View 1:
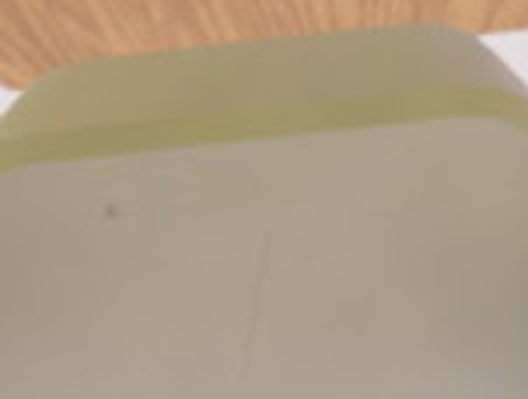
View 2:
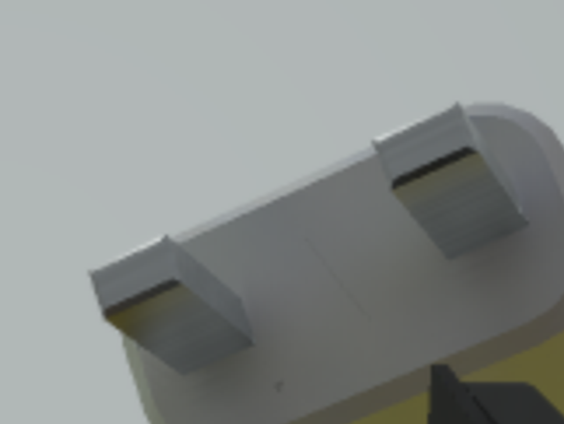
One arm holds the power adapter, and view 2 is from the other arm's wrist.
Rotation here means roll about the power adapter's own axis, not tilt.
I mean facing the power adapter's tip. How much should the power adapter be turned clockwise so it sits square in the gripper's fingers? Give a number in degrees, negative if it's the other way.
-7
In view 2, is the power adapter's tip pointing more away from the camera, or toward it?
toward
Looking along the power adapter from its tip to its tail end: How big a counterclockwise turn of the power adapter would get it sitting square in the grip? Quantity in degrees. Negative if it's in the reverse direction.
7
